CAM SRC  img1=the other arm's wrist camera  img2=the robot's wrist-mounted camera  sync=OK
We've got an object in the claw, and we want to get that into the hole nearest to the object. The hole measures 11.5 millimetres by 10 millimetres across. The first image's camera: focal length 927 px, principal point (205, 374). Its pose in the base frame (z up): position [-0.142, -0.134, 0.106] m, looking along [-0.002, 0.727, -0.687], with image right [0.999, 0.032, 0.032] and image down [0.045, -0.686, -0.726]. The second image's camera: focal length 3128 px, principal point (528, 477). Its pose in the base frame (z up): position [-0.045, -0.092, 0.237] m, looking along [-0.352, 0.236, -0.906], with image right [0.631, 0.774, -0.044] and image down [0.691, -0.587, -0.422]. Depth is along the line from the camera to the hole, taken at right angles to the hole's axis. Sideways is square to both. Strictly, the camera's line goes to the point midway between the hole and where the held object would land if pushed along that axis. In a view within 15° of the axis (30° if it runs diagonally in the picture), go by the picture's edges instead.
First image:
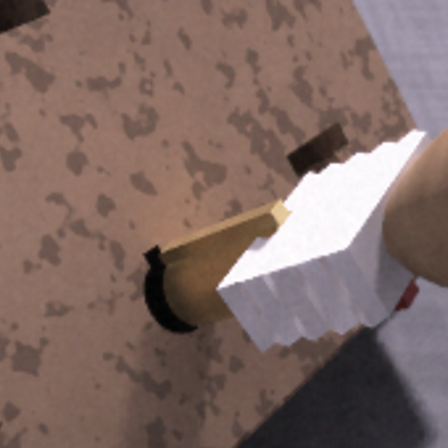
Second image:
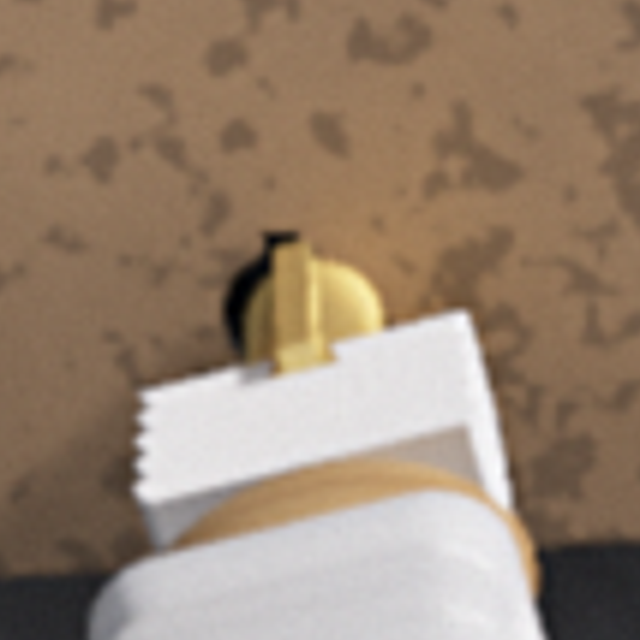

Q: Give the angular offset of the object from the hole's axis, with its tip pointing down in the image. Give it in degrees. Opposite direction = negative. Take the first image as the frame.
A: -3
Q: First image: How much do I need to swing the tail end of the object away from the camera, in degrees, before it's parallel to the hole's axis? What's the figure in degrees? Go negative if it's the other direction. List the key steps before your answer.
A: Tip at (191, 288)
30 mm back along its center line: (387, 226)
If it were straight, that would be at (367, 218)
The difference has a component of 17.8 px away from the camera
At about 6.43 px/mm, that's 17.8 / 6.43 = 2.8 mm
Its tail end leans asin(2.8 / 30) = 5° that way, so its tip points towards the camera
Final answer: -5
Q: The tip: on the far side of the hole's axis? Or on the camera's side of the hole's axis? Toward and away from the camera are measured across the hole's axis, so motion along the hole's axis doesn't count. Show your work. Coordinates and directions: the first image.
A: The first image: tip at (191, 288), hole at (177, 294)
The second image: tip at (314, 319), hole at (288, 314)
Let g be the gap along the axis, d the offset away from the first image's camera, and s the offset downward in the first image
s ≈ 0.0 mm
In the first image it looks 1.9 mm out along the axis: 0.62 g + 0.79 d = 1.9
In the second image it looks 2.0 mm across the axis (right is positive): 1.0 d + 0.09 s = 2.0
Solving: g = 0.5 mm, d = 2.0 mm
Final answer: far side
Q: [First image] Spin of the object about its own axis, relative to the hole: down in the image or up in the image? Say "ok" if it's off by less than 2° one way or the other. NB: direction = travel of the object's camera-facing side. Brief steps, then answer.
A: Across its tip, its midline runs from (167, 255) to (215, 321)
Matched to the hole, that would run from (171, 251) to (211, 325)
So it's rolled about 10° down in the image
Final answer: down
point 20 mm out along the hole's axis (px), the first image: (283, 252)
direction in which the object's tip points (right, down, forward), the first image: [-0.68, 0.15, 0.72]
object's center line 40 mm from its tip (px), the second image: (328, 568)
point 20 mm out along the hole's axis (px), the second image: (267, 410)
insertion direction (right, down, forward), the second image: [0.00, -0.38, 0.92]
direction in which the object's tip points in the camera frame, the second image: [-0.08, -0.44, 0.90]
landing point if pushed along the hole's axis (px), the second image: (314, 317)
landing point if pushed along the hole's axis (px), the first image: (188, 290)
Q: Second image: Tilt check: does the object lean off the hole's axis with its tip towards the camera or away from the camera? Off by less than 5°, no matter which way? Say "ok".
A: ok
